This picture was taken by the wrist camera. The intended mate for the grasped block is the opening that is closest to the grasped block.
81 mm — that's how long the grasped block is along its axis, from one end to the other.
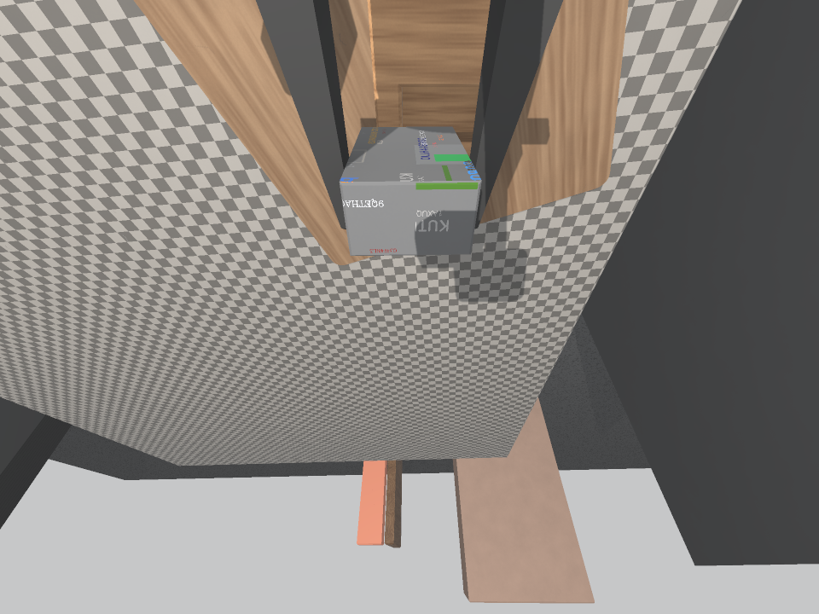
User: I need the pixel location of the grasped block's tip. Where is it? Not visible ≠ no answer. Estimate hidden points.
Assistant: (407, 155)

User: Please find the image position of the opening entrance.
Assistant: (442, 117)

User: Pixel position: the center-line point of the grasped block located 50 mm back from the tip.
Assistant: (409, 189)

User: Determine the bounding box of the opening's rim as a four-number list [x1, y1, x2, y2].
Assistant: [401, 88, 488, 143]

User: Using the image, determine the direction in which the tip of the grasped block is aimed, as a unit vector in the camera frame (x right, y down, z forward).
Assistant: [-0.02, -0.66, 0.75]

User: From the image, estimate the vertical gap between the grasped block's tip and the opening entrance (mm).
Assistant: 29 mm

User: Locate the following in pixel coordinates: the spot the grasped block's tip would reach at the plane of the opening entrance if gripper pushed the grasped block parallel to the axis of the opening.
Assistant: (407, 133)

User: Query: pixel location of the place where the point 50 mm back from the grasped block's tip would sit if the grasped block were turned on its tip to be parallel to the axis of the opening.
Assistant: (406, 206)

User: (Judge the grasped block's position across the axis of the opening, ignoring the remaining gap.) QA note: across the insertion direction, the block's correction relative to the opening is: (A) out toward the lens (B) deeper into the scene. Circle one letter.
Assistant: A

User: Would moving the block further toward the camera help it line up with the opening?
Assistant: Yes

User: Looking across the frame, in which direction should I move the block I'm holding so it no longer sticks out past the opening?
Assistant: To the right.

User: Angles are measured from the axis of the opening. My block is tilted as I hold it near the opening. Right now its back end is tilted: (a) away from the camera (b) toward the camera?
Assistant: b

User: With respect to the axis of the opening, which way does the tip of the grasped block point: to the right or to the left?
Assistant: left

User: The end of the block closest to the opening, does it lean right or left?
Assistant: It leans left.
